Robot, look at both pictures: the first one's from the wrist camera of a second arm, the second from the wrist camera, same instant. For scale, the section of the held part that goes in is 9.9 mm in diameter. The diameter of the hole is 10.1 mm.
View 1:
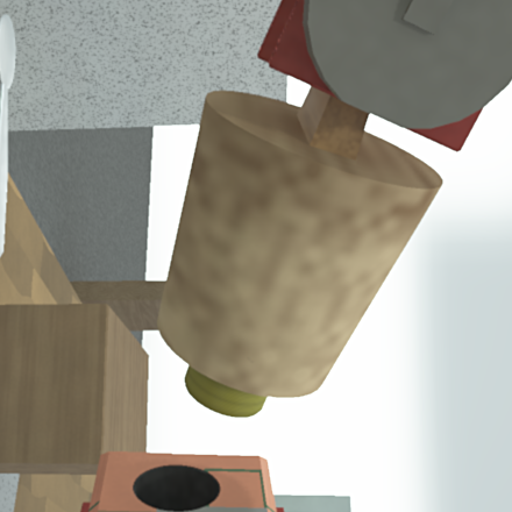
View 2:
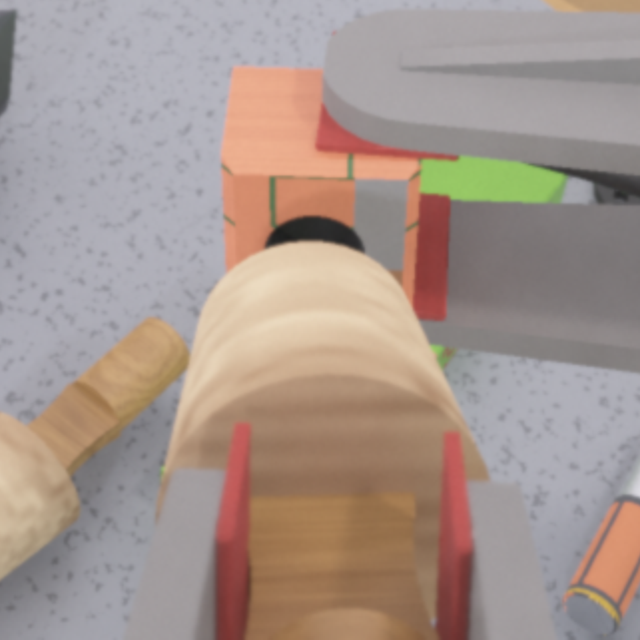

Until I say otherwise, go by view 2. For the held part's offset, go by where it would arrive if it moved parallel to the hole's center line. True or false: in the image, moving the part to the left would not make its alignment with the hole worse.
False
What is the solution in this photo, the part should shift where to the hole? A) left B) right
B
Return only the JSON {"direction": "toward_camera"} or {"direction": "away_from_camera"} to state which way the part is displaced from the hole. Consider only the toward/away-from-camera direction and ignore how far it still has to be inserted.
{"direction": "toward_camera"}
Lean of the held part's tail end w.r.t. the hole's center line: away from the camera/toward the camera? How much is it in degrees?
Toward, 17°
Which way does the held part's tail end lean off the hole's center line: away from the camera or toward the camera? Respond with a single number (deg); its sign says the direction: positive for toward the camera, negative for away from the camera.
17
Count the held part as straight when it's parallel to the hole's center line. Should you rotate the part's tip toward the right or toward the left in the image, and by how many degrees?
Toward the right, 5°
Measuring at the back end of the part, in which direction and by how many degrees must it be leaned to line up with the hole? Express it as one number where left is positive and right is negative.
+5°
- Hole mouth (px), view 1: (176, 487)
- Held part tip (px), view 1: (222, 393)
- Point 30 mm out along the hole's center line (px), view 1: (182, 246)
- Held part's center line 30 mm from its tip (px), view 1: (316, 155)
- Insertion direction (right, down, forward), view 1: [-0.02, 0.95, 0.30]
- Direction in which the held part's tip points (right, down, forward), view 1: [-0.31, 0.87, 0.38]
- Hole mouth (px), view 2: (314, 252)
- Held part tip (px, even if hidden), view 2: (302, 303)
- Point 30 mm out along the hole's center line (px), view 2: (300, 494)
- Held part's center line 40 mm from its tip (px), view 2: (333, 593)
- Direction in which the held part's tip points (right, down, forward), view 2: [-0.04, -0.34, 0.94]
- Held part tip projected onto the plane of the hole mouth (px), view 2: (308, 216)
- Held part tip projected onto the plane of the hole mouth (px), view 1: (219, 485)
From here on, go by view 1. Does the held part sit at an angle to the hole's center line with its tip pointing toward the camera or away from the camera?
Away
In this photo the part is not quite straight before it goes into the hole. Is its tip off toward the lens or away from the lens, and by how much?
Away from the lens, 6°
